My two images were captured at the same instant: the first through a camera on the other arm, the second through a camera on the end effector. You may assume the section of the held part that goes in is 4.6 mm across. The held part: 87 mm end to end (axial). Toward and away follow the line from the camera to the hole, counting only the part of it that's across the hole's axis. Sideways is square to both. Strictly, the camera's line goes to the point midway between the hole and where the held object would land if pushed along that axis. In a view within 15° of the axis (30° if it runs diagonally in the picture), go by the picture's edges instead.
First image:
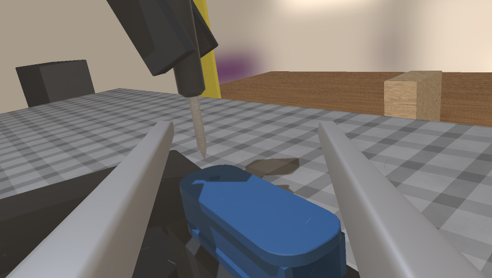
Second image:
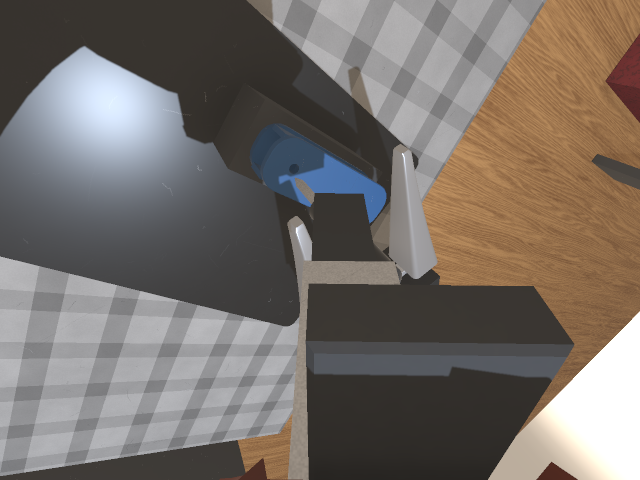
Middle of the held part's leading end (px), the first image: [204, 158]
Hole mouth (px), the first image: [214, 178]
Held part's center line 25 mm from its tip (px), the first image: [195, 108]
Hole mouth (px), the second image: [294, 168]
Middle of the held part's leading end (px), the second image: [295, 178]
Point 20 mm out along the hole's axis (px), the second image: [308, 184]
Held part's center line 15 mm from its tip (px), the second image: [306, 191]
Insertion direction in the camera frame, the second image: [-0.41, -0.53, 0.74]
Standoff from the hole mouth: 10.3 mm
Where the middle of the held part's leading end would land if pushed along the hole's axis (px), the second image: [288, 170]
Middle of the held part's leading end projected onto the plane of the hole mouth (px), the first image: [208, 178]
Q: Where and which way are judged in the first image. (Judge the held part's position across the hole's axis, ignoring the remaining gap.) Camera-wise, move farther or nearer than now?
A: Nearer
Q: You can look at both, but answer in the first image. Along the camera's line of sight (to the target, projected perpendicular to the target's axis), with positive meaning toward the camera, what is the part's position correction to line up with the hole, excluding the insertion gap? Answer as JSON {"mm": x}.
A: {"mm": 1.4}
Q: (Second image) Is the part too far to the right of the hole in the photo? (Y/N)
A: N
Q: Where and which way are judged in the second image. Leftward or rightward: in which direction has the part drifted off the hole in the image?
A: Leftward
